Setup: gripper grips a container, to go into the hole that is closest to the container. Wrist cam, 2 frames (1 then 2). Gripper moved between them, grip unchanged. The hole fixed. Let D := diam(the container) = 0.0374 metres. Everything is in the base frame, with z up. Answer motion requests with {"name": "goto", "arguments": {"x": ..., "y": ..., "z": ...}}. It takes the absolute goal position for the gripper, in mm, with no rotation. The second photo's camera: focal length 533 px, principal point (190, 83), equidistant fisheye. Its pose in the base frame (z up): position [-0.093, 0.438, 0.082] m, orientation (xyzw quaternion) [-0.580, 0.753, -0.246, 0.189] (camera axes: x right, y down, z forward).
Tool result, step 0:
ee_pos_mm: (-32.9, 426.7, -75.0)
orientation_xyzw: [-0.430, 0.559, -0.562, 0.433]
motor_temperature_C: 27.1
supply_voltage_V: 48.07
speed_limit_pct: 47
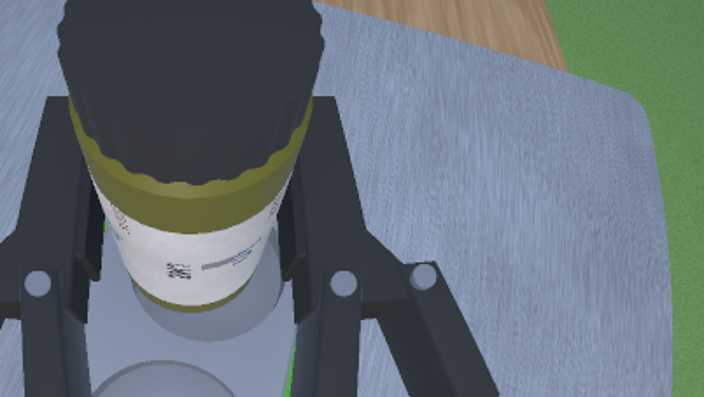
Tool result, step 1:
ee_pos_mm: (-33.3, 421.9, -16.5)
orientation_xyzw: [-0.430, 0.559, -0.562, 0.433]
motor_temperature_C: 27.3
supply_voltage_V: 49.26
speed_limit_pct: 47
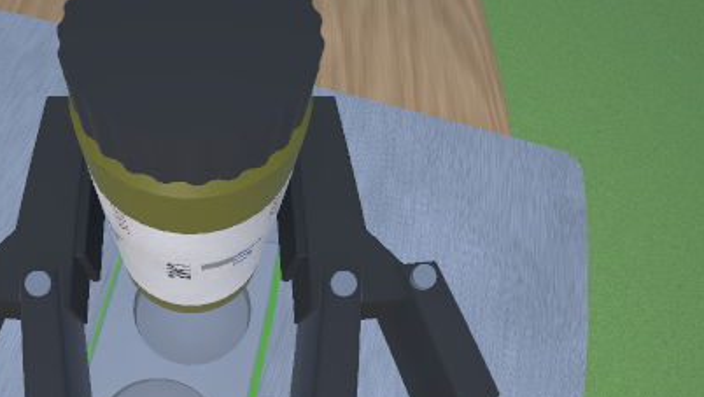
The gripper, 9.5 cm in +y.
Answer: {"name": "goto", "arguments": {"x": -33.3, "y": 516.9, "z": -16.5}}
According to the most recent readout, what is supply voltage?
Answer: 49.26 V
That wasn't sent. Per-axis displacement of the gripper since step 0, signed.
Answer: (-0.4, -4.8, 58.5)
